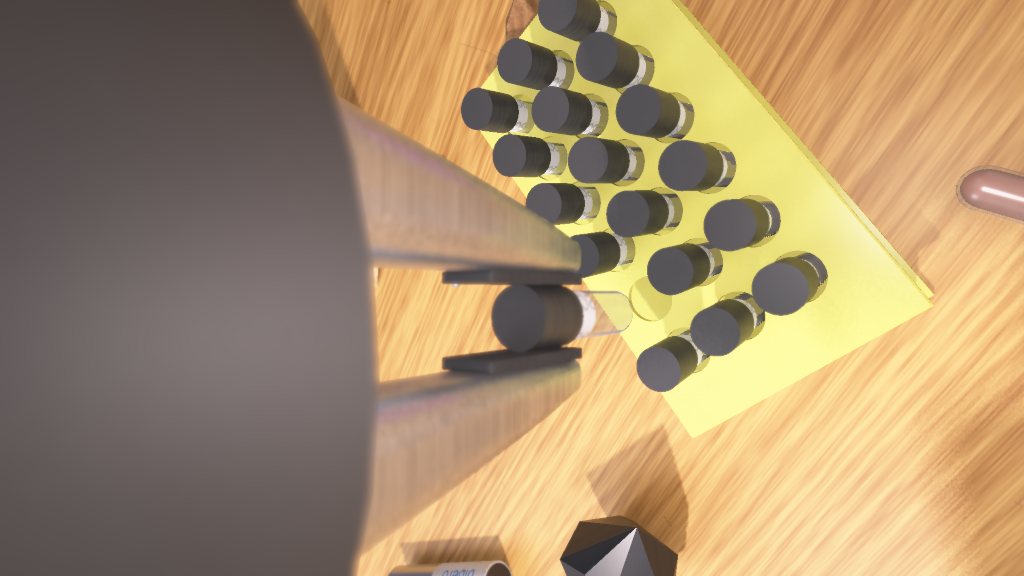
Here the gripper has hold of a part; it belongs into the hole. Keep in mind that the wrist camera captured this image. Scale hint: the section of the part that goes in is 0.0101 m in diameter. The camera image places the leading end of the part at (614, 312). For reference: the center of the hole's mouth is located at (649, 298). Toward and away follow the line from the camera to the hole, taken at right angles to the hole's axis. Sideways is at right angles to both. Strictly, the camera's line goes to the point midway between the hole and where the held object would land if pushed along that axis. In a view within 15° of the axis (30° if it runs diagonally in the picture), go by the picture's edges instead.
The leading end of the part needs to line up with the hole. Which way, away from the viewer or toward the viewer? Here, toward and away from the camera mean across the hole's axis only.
away
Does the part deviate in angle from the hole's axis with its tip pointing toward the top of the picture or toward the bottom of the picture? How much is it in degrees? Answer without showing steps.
down, 8°
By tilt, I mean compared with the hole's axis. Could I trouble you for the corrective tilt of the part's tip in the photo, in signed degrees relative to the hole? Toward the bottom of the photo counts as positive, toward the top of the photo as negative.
-8°
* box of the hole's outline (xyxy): [628, 275, 672, 321]
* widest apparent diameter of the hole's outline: 47 px
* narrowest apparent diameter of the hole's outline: 42 px
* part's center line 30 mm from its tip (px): (543, 316)
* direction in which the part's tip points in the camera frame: [0.58, 0.01, 0.81]
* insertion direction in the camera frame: [0.57, -0.14, 0.81]
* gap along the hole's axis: 39.8 mm
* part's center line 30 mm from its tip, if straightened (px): (545, 339)
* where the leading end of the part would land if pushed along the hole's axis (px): (676, 288)
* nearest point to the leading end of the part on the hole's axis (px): (584, 324)
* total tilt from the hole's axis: 8°
